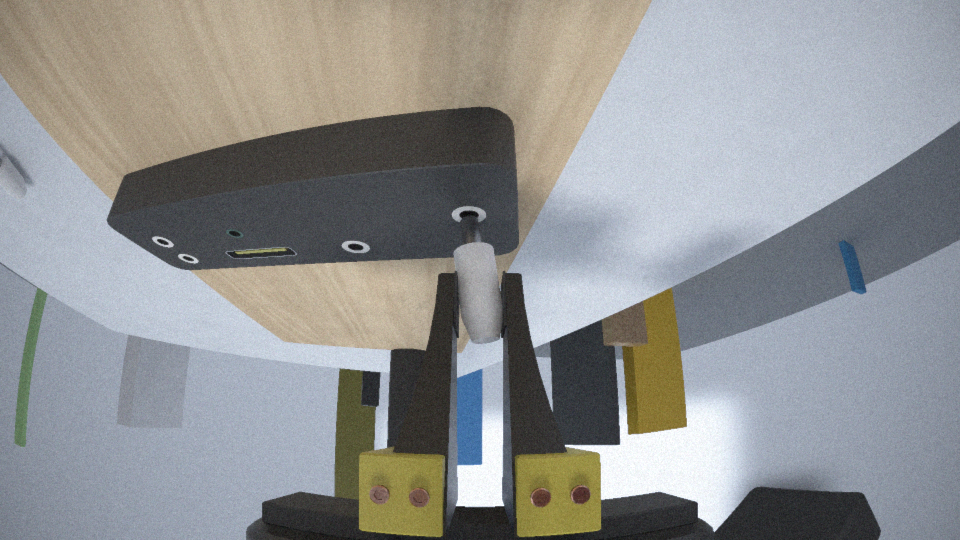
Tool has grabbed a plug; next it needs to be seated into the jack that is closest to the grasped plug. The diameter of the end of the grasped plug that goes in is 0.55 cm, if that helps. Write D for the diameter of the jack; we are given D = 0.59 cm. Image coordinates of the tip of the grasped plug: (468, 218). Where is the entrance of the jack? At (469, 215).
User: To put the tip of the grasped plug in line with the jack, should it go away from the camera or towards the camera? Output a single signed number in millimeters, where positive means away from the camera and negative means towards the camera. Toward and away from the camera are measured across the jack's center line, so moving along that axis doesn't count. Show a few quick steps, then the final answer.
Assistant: Tip at (468, 218), jack at (469, 215)
Gap along the axis ≈ 1.2 mm
Pushed straight in, it lands at (468, 215)
Its miss has a component of 0.0 px towards the camera
Scale that way ≈ 1.66 px/mm
Offset = 0.0 / 1.66 = 0.0 mm
So: 0.0

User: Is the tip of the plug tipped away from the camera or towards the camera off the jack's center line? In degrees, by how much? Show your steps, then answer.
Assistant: If it were straight, the plug would be seen about 60° from end-on
It's seen about 60° from end-on
Its tail end leans 60 - 60 = 0°
So: 0°

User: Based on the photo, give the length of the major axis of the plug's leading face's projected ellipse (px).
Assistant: 13

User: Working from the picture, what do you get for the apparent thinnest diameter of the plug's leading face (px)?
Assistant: 6

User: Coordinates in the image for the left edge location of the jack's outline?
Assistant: (459, 214)

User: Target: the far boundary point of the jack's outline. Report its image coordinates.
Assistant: (468, 219)

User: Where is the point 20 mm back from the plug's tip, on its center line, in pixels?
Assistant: (477, 280)

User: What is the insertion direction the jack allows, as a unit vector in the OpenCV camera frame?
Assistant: [0.00, -0.93, 0.38]

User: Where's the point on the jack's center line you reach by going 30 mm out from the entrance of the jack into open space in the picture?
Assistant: (467, 311)

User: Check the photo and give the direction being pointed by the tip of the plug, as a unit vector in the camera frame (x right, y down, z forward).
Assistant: [-0.13, -0.92, 0.38]

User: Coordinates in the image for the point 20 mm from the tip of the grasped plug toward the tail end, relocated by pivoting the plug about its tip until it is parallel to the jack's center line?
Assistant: (468, 281)

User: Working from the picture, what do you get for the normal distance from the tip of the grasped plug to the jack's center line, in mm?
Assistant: 0.0
